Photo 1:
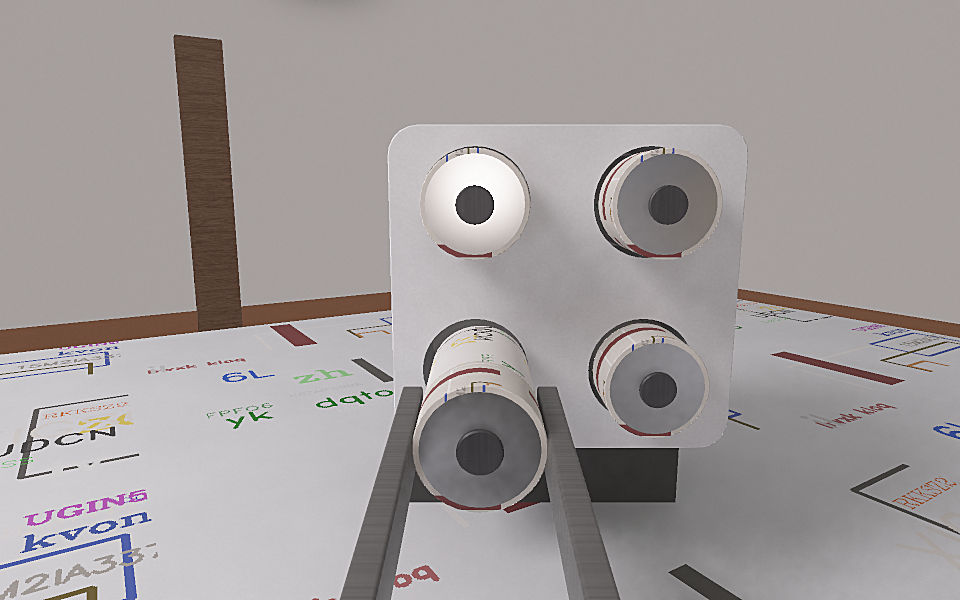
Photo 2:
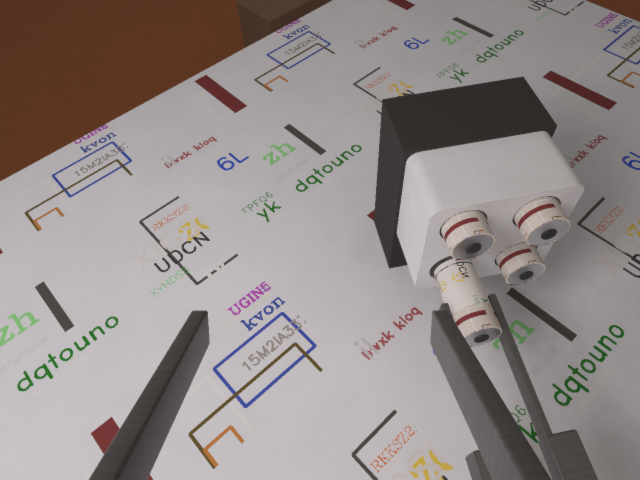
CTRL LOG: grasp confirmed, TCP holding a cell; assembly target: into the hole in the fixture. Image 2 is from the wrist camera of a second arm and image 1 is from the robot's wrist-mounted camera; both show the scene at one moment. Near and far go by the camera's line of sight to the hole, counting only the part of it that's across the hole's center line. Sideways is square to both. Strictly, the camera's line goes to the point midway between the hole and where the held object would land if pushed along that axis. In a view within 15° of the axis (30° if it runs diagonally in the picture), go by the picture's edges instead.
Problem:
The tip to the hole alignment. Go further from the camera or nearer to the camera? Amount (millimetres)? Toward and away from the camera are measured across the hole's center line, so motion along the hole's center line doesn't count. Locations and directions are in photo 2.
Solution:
0.6 mm nearer
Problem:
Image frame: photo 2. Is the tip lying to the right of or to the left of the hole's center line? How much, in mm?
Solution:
1.1 mm right
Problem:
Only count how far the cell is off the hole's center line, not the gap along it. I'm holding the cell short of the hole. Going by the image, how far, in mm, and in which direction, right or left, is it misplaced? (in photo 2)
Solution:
1.1 mm, right
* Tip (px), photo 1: [480, 372]
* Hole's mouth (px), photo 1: [475, 370]
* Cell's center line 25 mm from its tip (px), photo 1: [480, 404]
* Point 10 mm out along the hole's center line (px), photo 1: [475, 381]
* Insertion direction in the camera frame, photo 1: [0.00, -0.18, 0.98]
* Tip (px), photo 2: [452, 268]
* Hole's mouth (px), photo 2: [450, 267]
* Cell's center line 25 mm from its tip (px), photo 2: [466, 301]
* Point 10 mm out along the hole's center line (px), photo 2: [455, 279]
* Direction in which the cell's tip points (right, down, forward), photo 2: [-0.19, -0.79, 0.58]
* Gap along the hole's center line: 1.2 mm
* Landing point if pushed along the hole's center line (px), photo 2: [452, 266]
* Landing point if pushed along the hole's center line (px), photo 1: [480, 371]
